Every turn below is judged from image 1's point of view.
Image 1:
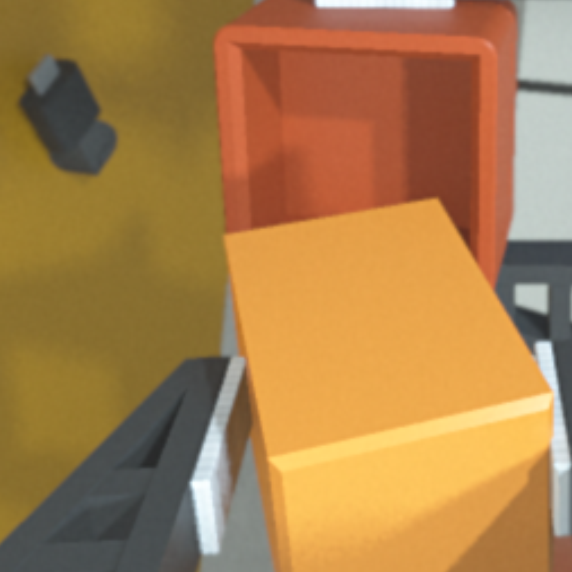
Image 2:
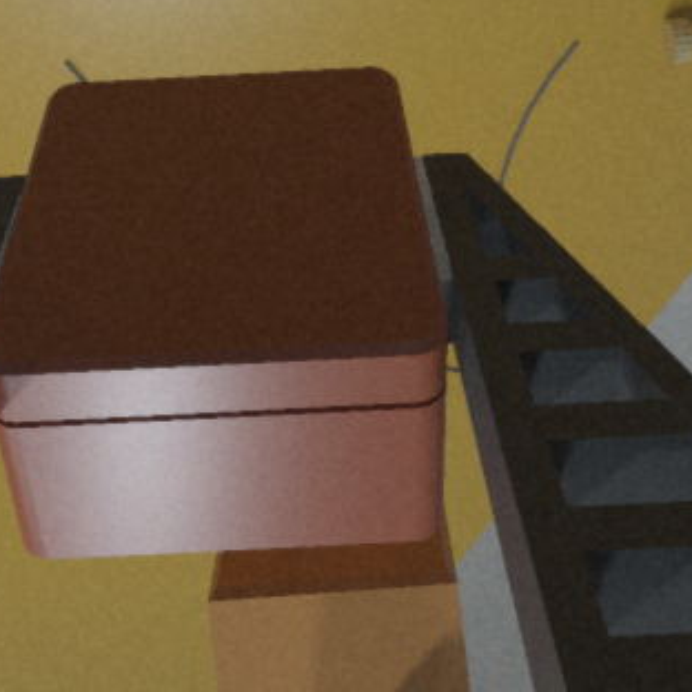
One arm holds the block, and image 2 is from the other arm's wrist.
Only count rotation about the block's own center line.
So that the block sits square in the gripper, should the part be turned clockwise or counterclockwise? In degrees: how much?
counterclockwise, 1°
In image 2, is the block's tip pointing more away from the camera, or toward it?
toward
